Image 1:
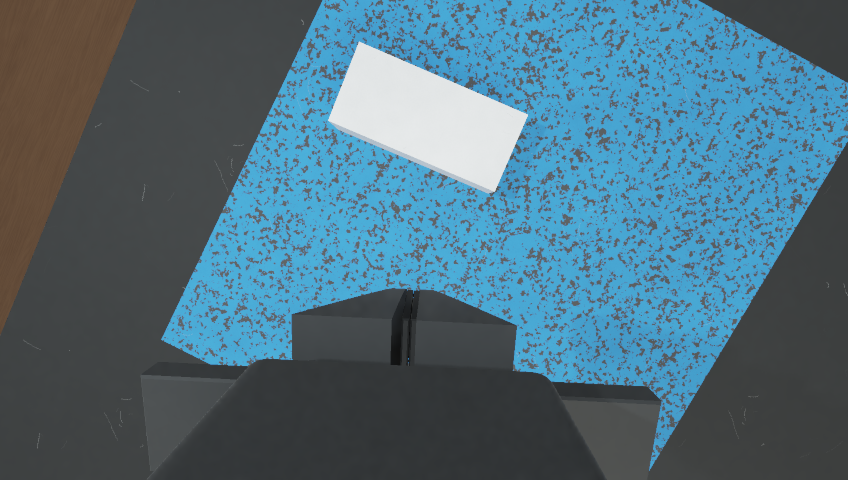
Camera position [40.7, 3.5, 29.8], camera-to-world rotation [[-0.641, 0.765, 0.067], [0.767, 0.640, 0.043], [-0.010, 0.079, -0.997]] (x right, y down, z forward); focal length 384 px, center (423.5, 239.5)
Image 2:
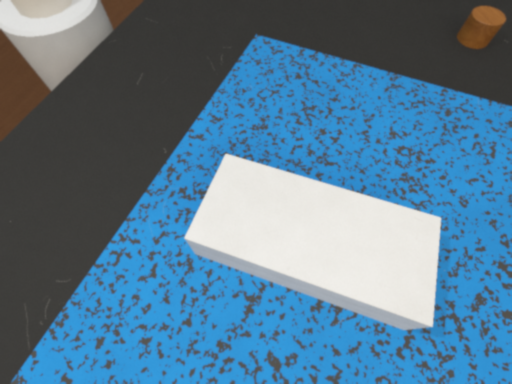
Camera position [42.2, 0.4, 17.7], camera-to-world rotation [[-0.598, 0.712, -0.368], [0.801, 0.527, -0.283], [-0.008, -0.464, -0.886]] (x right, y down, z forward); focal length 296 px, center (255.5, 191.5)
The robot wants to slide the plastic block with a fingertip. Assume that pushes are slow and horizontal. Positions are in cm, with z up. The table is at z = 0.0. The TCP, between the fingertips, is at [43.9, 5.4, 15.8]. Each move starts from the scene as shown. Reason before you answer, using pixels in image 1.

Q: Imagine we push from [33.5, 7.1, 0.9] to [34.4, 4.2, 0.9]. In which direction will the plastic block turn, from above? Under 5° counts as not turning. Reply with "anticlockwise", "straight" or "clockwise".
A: Center of mass: [427, 122]
Path: [527, 166] to [490, 150]
Looking along the push, its line passes 0.1 cm right of the center of mass.
That leaves almost no lever to turn it.
Answer: straight

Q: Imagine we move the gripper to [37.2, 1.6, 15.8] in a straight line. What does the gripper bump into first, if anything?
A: Path of the gripper's tip: [412, 310] to [451, 100]
Height above the table: 15.8 cm to 15.8 cm
Nothing is in the way.
Answer: Nothing
